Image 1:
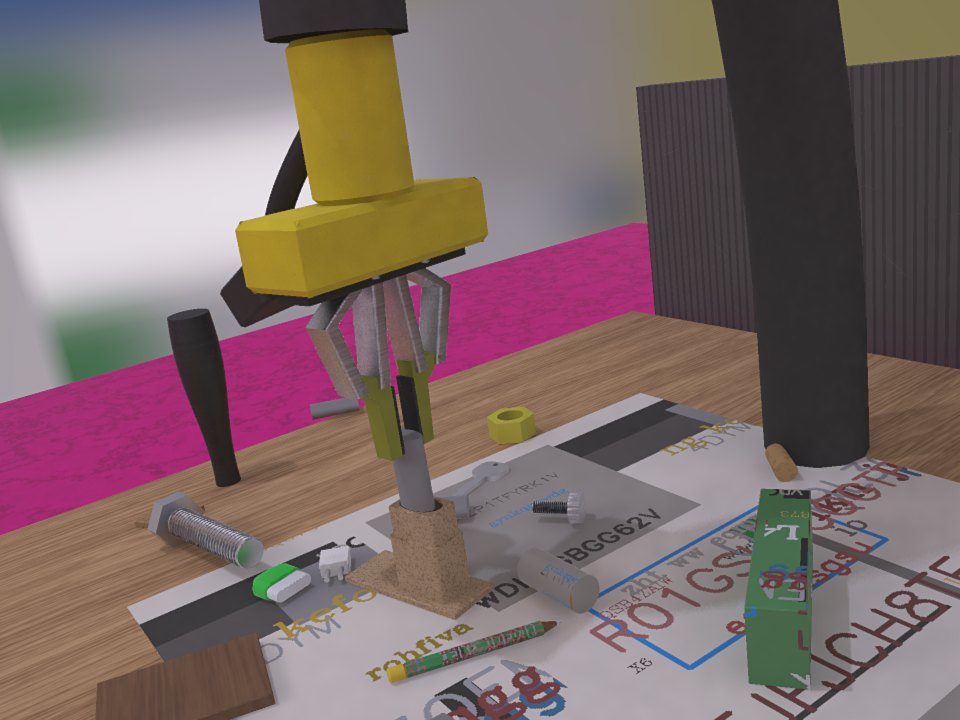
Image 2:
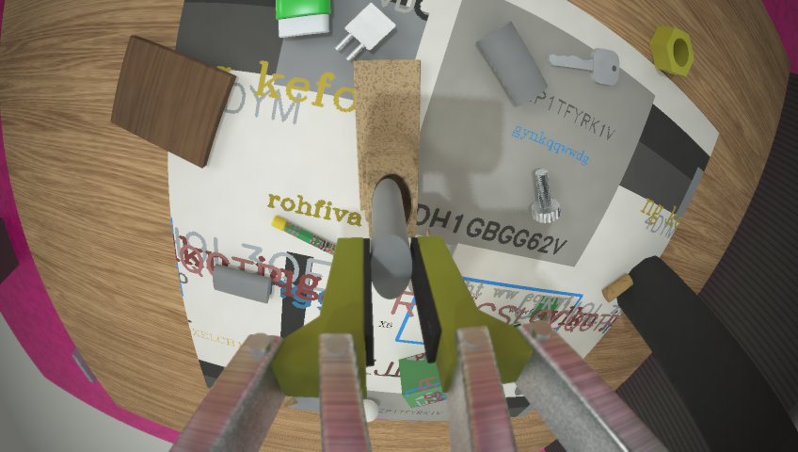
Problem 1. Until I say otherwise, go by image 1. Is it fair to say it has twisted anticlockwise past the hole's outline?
No
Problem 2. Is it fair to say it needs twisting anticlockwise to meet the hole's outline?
Yes
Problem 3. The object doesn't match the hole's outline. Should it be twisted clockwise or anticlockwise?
anticlockwise
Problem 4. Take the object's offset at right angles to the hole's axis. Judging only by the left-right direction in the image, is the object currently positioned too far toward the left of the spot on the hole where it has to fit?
Yes
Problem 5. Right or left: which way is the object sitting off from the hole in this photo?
left
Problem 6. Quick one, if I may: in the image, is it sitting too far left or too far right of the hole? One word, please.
left
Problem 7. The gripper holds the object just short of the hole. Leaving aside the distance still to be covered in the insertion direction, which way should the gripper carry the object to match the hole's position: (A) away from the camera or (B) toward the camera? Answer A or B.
A
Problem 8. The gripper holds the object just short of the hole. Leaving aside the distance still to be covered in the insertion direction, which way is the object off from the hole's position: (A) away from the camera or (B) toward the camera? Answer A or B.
B
